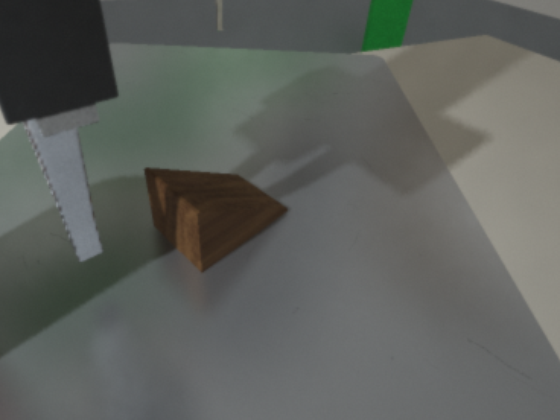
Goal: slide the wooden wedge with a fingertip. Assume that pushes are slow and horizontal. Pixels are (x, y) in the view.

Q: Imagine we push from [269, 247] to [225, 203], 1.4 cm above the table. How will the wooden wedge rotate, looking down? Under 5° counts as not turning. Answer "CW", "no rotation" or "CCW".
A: CCW
